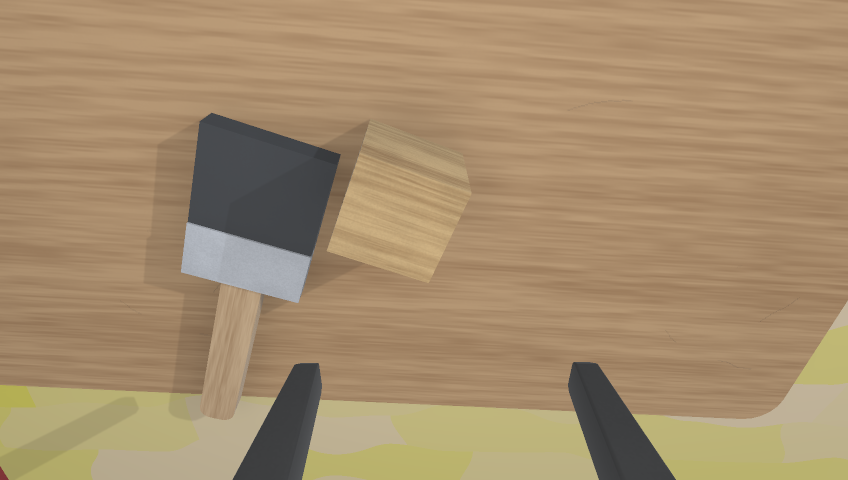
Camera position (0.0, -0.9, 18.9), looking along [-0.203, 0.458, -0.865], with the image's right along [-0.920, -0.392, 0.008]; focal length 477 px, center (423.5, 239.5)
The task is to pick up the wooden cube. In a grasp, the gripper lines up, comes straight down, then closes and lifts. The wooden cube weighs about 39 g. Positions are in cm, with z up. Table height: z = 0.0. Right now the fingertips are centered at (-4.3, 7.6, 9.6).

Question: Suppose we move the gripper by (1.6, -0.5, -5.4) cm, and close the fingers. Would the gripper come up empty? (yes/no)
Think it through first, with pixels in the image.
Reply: Open fingertips: (309, 239) and (498, 239)
Their height above the table: 4.2 cm
Way in: clear.
Between the pads: nothing. They close 0.2 cm short of it.
Answer: yes
